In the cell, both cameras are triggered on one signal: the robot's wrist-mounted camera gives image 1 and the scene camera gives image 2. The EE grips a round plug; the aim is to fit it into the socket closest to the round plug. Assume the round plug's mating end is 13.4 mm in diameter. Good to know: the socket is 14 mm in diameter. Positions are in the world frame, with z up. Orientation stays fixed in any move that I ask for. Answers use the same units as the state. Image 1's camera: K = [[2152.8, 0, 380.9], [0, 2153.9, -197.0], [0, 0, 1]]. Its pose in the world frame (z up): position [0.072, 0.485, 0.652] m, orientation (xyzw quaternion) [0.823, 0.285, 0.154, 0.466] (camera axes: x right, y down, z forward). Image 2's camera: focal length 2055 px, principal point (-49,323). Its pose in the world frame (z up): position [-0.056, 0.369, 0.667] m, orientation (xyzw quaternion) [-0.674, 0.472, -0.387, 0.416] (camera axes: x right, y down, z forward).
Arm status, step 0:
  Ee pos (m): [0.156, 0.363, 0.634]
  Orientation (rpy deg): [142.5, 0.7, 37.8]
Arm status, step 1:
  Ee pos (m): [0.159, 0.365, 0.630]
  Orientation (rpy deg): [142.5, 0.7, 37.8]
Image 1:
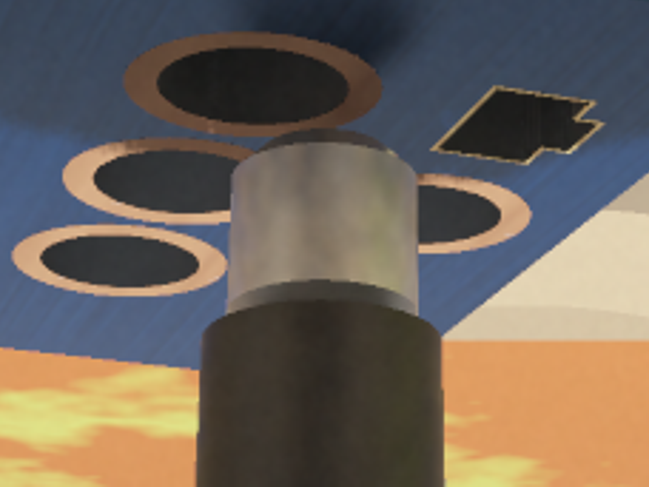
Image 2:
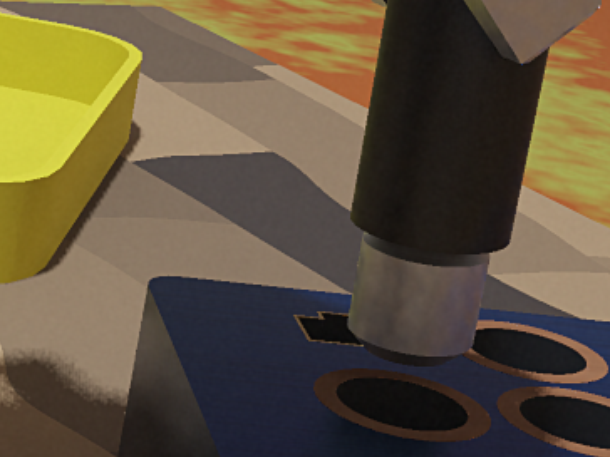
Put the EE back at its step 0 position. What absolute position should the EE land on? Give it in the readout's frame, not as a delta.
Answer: [0.156, 0.363, 0.634]
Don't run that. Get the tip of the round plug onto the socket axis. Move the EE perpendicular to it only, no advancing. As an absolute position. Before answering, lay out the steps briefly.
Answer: Now at [0.159, 0.365, 0.630]
Move by [-0.006, -0.001, 0.000]
x: 0.159 - 0.006 = 0.153
y: 0.365 - 0.001 = 0.364
z: 0.630 + 0.000 = 0.630
So: [0.153, 0.364, 0.630]
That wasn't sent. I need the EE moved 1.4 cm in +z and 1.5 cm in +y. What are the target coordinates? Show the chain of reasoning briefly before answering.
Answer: Now at [0.159, 0.365, 0.630]
Move by [0.000, 0.015, 0.014]
x: 0.159 + 0.000 = 0.159
y: 0.365 + 0.015 = 0.380
z: 0.630 + 0.014 = 0.644
So: [0.159, 0.380, 0.644]
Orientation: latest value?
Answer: [142.5, 0.7, 37.8]
